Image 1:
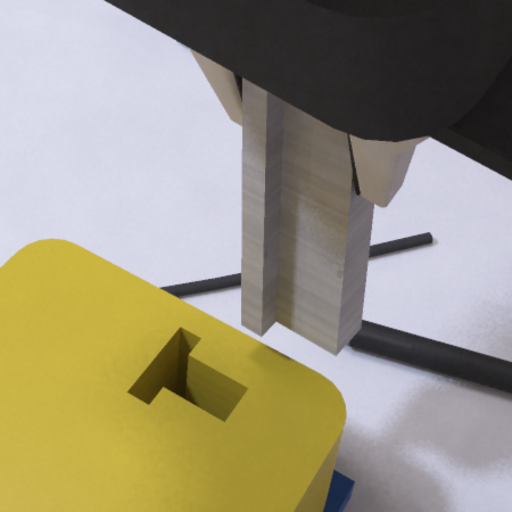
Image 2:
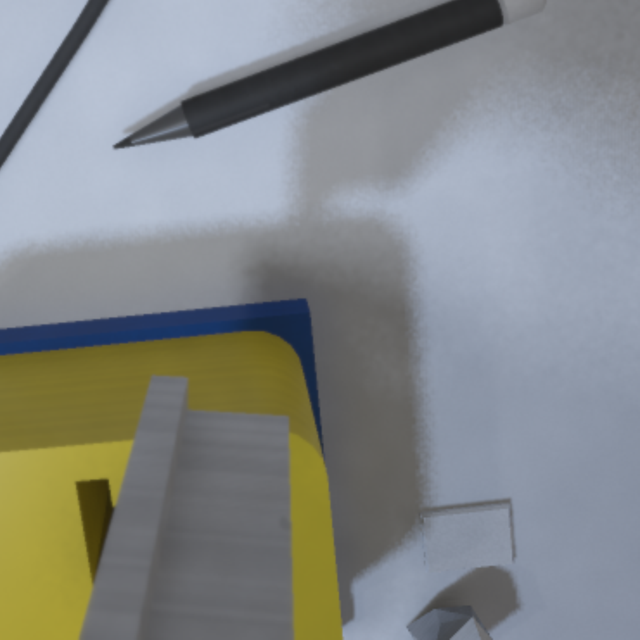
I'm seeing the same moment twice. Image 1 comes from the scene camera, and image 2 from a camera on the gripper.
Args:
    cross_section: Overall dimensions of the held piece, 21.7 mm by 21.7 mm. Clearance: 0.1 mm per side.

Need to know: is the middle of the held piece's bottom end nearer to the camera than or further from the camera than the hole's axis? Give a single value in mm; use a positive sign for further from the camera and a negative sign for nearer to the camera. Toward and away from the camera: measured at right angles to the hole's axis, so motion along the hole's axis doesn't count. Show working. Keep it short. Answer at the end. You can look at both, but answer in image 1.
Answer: Image 1: tip at (307, 318), hole at (194, 381)
Image 2: tip at (219, 440), hole at (144, 529)
Let g be the gap along the axis, d the offset away from image 1's camera, and s the offset to the right in image 1
s ≈ 23.3 mm
In image 1 it looks 15.9 mm out along the axis: 0.58 g + 0.81 d - 0.07 s = 15.9
In image 2 it looks -13.9 mm out along the axis: 0.62 g - 0.64 d - 0.45 s = -13.9
Solving: g = 9.7 mm, d = 14.7 mm
Answer: 14.7
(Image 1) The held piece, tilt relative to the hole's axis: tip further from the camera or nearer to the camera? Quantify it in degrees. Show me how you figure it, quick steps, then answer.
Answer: If it were straight, the held piece would be seen about 40° from end-on
It's seen about 42° from end-on
Its rear end leans 42 - 40 = 2° further from the camera, so its tip points nearer to the camera
Answer: 2° nearer
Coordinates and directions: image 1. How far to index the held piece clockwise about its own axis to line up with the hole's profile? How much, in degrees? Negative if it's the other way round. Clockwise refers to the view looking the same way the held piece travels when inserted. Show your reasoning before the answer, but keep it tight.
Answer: Across its tip, its midline runs from (269, 296) to (348, 342)
Matched to the hole, that would run from (266, 300) to (351, 338)
So it's rolled about 7° clockwise
Answer: -7
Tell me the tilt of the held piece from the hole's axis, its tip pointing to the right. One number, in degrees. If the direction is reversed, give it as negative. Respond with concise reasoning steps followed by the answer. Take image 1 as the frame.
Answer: Tip at (307, 318)
50 mm back along its center line: (318, 147)
If it were straight, that would be at (338, 156)
The difference has a component of 20.3 px to the left
At about 5.12 px/mm, that's 20.3 / 5.12 = 4.0 mm
Its rear end leans asin(4.0 / 50) = 5° that way, so its tip points to the right
Answer: 5
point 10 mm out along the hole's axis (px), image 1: (197, 353)
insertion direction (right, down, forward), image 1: [-0.04, 0.77, 0.63]
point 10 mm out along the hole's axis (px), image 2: (141, 570)
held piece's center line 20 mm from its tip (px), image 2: (209, 525)
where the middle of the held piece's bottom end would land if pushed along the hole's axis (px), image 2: (218, 407)
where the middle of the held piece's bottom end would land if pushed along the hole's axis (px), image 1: (303, 345)
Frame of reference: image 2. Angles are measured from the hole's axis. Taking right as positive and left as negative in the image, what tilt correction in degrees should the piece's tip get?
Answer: -5°
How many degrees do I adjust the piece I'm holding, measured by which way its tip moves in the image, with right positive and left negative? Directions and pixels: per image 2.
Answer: -5°
